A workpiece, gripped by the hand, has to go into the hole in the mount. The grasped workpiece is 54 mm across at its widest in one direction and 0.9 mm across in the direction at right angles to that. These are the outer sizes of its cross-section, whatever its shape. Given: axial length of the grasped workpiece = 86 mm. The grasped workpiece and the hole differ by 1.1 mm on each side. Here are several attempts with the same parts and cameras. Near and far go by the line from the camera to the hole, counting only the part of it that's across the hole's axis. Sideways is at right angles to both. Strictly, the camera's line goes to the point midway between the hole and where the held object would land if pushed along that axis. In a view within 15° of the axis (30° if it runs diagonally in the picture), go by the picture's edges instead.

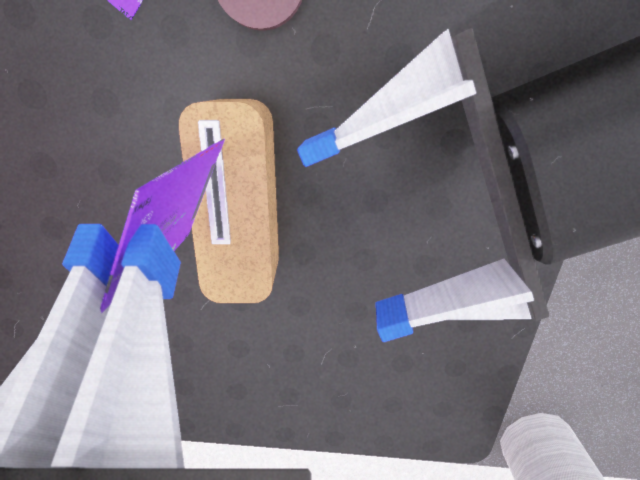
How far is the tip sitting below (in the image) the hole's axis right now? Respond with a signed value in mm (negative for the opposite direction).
+0.4

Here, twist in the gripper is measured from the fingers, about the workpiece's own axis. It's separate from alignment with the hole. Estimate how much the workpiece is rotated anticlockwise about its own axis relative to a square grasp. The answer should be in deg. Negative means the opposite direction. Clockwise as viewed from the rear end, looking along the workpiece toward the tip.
-26
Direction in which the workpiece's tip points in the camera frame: [0.04, -0.40, 0.92]

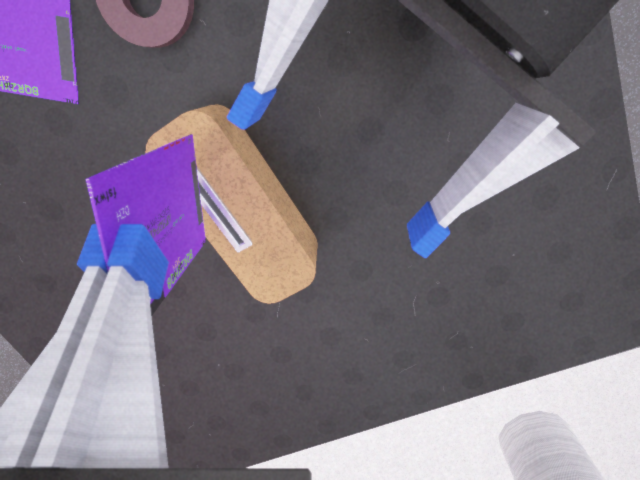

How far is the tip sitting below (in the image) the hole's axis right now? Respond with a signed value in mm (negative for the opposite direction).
-5.9

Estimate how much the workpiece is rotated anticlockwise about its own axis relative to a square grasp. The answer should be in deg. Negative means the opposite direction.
0
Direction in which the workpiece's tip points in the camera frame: [0.01, -0.39, 0.92]

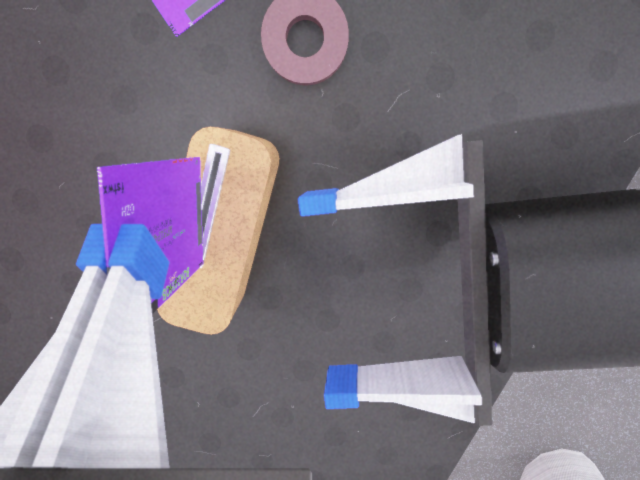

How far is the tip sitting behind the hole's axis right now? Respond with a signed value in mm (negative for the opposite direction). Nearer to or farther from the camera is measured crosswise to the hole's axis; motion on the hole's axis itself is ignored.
+2.7

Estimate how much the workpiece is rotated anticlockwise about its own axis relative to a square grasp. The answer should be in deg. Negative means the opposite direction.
-3
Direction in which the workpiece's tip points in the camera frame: [0.01, -0.24, 0.97]

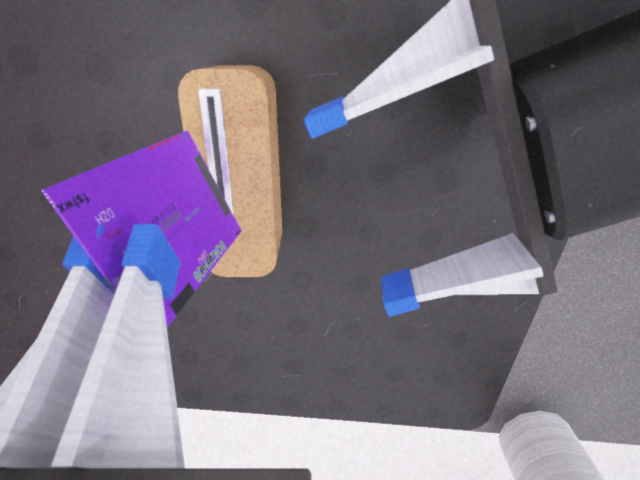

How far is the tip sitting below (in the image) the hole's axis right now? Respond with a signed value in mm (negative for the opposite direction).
+11.0

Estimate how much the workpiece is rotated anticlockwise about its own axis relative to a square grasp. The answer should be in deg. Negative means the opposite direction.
+23
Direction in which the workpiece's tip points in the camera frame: [0.14, -0.43, 0.89]

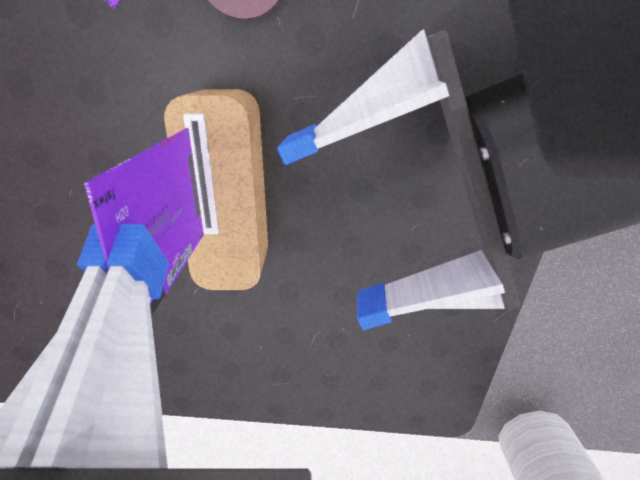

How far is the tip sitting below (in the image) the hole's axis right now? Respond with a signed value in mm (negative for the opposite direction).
0.0

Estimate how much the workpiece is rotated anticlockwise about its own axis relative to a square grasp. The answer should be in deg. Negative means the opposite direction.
0
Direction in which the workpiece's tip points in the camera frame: [0.00, -0.43, 0.90]

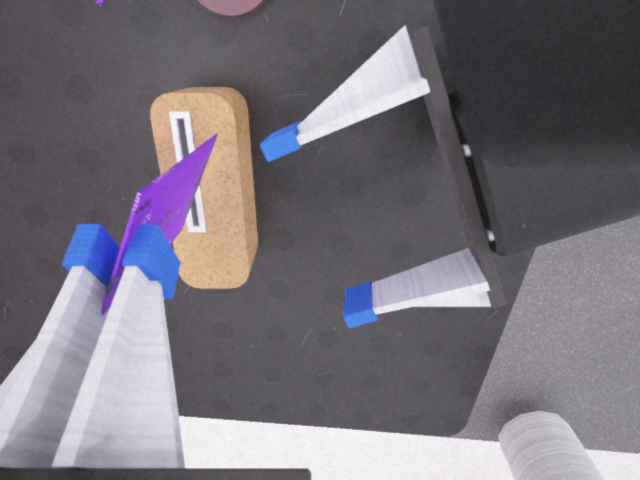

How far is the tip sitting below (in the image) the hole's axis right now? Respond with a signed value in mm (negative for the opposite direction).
+1.2

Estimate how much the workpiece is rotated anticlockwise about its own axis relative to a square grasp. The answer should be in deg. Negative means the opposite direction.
-26
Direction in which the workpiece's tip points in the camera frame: [0.00, -0.43, 0.90]

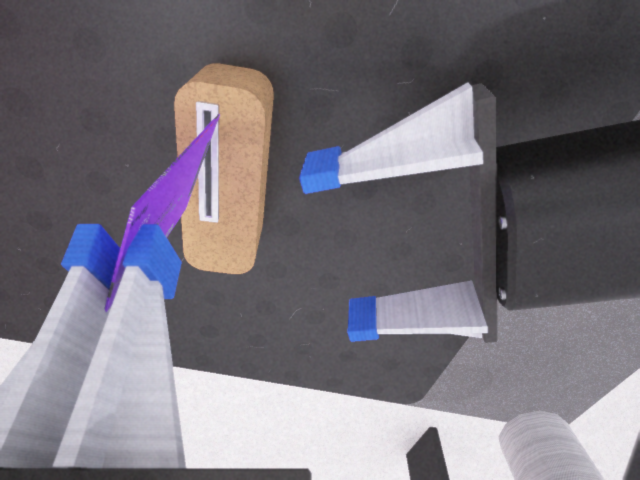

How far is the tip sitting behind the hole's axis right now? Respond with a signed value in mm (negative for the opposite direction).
-1.9

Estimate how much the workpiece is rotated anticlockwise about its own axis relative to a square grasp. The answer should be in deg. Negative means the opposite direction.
-27
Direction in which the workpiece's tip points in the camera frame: [0.04, -0.55, 0.83]

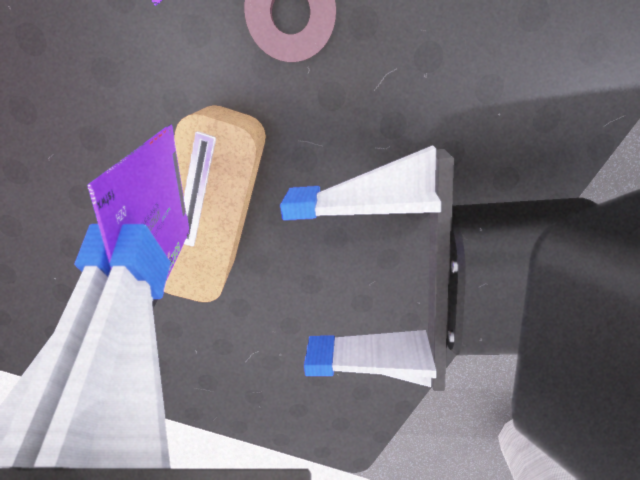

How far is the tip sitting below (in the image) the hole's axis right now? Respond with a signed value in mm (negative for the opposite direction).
-9.8

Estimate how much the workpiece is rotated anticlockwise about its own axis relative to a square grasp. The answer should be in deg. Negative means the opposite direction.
0
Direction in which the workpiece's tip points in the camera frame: [-0.10, -0.45, 0.89]
